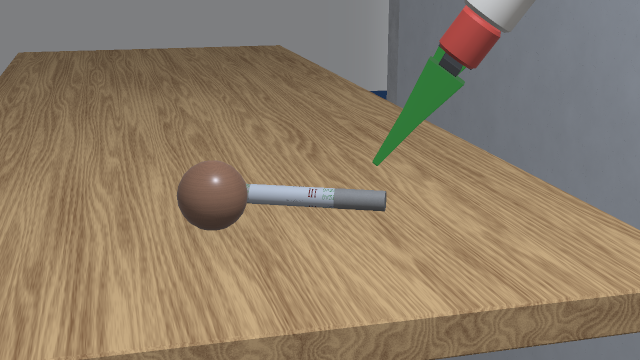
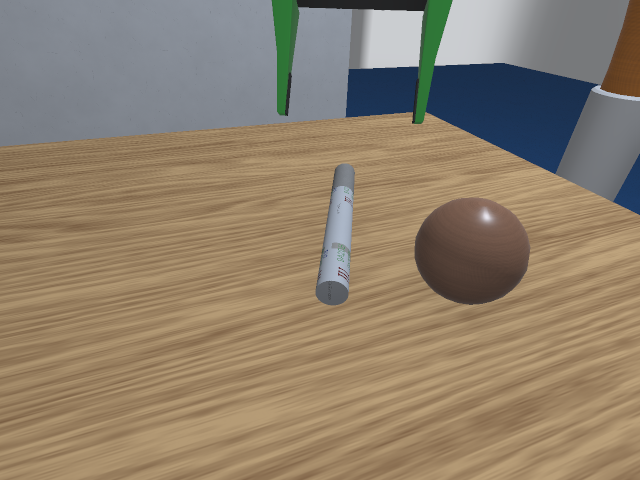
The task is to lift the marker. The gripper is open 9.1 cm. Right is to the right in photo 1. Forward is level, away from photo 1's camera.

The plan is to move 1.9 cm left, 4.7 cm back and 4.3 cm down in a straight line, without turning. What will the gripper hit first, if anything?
The marker
